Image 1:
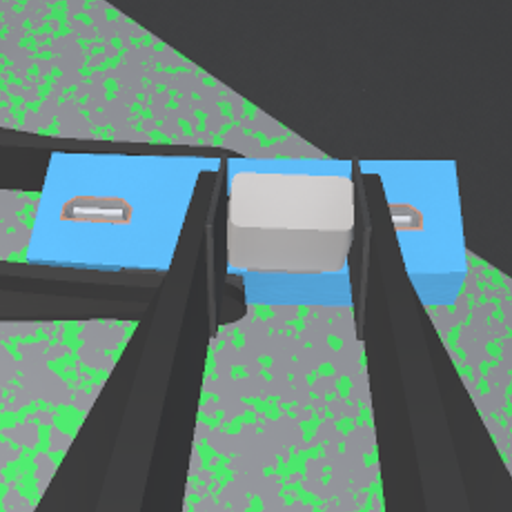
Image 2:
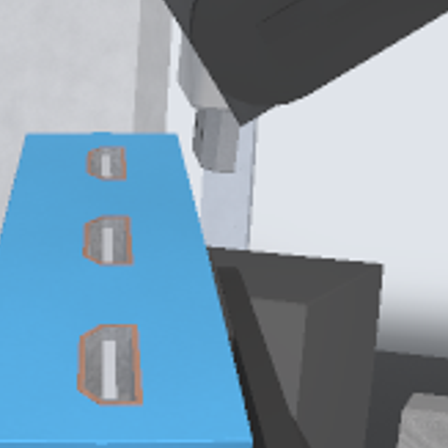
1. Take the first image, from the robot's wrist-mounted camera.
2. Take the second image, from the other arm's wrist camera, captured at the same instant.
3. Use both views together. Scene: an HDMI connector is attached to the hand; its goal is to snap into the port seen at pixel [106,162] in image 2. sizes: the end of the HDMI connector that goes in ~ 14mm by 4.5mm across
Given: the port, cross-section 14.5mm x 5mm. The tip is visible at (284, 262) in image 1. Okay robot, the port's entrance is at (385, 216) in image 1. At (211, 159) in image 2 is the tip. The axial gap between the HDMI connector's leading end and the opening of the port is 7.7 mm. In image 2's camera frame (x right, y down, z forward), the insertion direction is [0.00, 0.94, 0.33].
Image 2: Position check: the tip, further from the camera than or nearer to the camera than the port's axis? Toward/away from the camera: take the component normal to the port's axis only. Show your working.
Image 2: tip at (211, 159), port at (106, 162)
Image 1: tip at (284, 262), port at (385, 216)
Let g be the gap along the axis, d the offset away from image 2's camera, and s the offset to the right in image 2
s ≈ 16.1 mm
In image 2 it looks 0.4 mm out along the axis: 0.94 g + 0.34 d - 0.02 s = 0.4
In image 1 it looks -17.4 mm across the axis (right is positive): 0.99 d + 0.12 s = -17.4
Solving: g = 7.8 mm, d = -19.5 mm
So: nearer
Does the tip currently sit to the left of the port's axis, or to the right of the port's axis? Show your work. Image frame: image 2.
Tip at (211, 159), port at (106, 162)
Gap along the axis ≈ 7.7 mm
Pushed straight in, it lands at (208, 209)
Its miss has a component of 103.1 px to the right
Scale that way ≈ 6.4 px/mm
Offset = 103.1 / 6.4 = 16.1 mm
So: right
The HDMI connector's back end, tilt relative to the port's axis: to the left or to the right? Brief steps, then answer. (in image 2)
Tip at (211, 159)
10 mm back along its center line: (219, 91)
If it were straight, that would be at (213, 92)
The difference has a component of 5.9 px to the right
At about 7.09 px/mm, that's 5.9 / 7.09 = 0.8 mm
Its back end leans asin(0.8 / 10) = 5° that way, so its tip points to the left
So: right
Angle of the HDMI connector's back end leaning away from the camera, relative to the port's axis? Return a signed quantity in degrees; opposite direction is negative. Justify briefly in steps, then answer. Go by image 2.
If it were straight, the HDMI connector would be seen about 71° from end-on
It's seen about 76° from end-on
Its back end leans 76 - 71 = 5° further from the camera, so its tip points nearer to the camera
So: 5
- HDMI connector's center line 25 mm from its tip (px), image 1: (291, 206)
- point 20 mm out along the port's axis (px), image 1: (393, 163)
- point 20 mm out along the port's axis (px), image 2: (106, 44)
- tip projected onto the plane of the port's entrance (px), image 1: (285, 279)
